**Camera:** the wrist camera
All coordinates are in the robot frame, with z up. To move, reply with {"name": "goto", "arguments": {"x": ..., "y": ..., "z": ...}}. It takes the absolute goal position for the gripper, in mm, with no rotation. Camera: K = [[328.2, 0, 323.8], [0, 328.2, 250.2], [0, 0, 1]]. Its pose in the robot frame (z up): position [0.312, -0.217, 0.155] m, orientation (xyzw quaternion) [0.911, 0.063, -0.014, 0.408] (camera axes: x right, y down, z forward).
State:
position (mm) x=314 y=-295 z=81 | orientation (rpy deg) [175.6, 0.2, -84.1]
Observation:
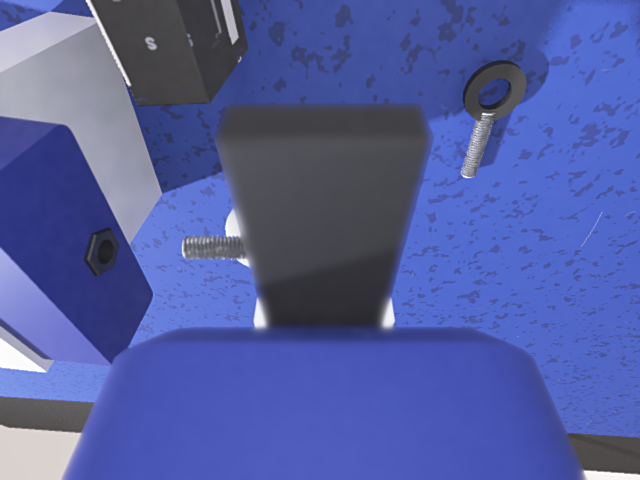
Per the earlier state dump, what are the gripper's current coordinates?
x=314 y=-295 z=81
